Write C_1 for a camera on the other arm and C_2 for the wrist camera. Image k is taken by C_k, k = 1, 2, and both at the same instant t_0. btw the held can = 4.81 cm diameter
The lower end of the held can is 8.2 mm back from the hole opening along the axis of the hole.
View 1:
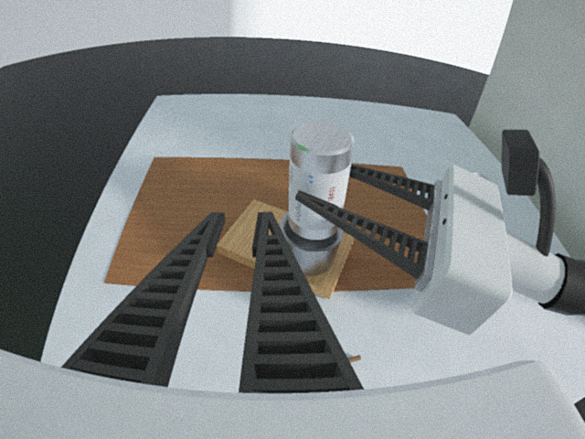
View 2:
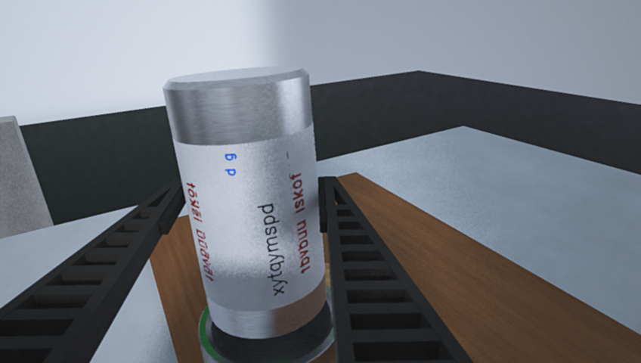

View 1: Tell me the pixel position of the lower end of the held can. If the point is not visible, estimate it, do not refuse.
(314, 221)
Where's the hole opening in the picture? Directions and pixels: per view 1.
(311, 227)
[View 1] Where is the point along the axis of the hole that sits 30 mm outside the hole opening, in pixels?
(316, 203)
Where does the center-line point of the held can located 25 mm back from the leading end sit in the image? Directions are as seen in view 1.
(316, 201)
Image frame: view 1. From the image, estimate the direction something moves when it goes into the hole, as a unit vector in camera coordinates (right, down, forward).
[-0.10, 0.72, 0.69]
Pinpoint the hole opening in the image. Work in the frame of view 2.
(271, 313)
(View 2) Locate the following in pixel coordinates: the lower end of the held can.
(269, 300)
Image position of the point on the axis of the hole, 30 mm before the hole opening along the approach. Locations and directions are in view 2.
(265, 254)
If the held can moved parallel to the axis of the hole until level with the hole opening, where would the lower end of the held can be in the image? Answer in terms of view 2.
(271, 315)
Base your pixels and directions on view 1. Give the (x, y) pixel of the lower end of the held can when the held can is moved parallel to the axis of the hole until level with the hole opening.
(313, 227)
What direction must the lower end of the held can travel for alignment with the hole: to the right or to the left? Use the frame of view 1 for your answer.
Left
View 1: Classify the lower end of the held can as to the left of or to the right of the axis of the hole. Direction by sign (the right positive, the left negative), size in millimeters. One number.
1.2
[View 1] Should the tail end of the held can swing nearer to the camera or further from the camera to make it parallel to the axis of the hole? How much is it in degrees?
2° further
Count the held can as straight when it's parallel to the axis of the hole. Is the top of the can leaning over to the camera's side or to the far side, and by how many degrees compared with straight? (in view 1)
To the camera's side, 2 degrees.
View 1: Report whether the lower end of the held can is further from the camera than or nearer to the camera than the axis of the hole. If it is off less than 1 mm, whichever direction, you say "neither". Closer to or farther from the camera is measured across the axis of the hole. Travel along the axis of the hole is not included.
neither
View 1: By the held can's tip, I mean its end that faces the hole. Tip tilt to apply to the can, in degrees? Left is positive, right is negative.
+4°
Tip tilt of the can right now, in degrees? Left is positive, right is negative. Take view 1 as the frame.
-4°
